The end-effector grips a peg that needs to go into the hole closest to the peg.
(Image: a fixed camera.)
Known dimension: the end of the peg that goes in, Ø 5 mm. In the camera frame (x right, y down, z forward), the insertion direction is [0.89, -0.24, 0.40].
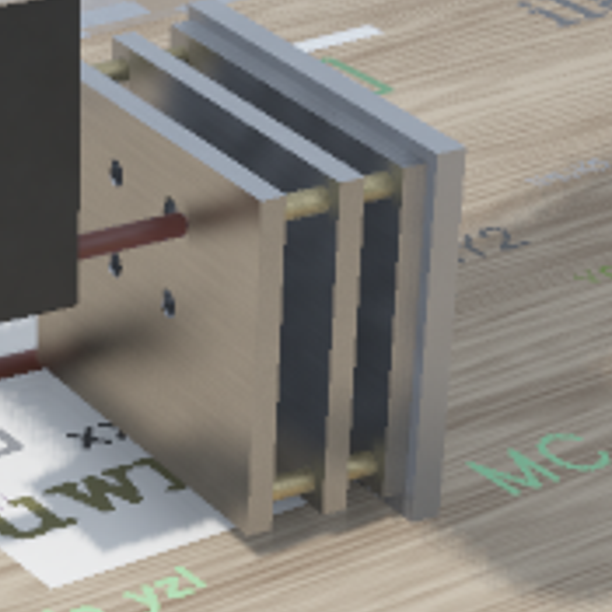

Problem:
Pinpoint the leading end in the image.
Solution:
[183, 223]
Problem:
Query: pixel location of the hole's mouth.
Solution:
[170, 211]
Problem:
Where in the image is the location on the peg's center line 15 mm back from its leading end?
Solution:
[117, 238]
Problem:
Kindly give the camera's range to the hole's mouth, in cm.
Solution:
62.9 cm
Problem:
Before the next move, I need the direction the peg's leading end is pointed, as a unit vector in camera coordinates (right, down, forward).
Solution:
[0.88, -0.23, 0.40]
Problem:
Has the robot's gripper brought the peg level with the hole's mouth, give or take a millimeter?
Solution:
Yes
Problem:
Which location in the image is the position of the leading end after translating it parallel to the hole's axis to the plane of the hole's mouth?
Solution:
[184, 223]
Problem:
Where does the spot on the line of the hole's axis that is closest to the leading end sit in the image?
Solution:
[169, 211]
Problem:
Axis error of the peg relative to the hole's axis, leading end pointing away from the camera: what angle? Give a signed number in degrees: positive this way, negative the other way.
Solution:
0.4
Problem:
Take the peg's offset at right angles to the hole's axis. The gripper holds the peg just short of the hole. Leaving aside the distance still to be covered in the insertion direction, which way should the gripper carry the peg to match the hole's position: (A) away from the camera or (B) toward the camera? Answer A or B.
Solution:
A
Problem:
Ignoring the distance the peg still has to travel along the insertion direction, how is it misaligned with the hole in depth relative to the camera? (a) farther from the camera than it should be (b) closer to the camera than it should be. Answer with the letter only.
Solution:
b
